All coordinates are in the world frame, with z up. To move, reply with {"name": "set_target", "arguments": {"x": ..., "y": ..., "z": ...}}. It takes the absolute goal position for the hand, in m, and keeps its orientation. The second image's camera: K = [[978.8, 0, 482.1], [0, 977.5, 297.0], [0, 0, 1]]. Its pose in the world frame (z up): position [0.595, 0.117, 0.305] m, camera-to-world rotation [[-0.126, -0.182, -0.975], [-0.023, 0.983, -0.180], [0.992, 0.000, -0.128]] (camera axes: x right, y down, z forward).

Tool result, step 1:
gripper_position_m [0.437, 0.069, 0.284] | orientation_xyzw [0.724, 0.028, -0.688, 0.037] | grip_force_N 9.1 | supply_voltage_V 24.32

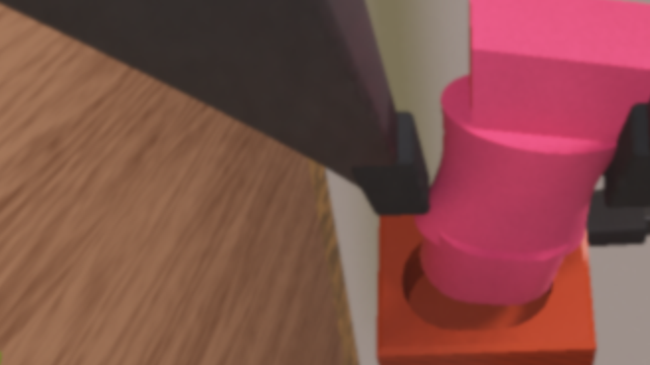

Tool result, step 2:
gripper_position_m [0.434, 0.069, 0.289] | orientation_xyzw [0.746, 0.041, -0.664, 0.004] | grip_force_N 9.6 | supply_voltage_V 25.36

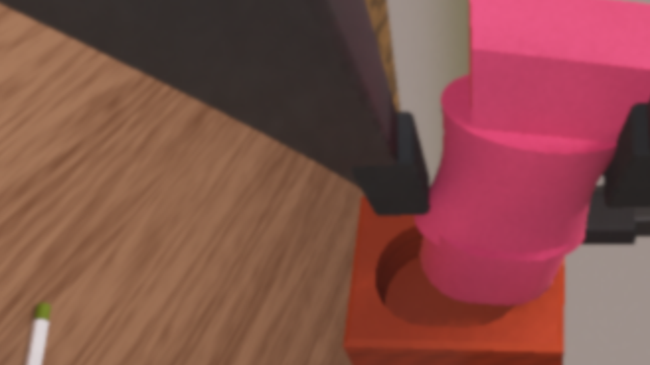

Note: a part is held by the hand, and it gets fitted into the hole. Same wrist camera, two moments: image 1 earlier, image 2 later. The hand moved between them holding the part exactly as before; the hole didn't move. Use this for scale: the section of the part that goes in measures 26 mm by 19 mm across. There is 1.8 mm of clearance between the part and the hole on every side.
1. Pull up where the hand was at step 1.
[0.437, 0.069, 0.284]
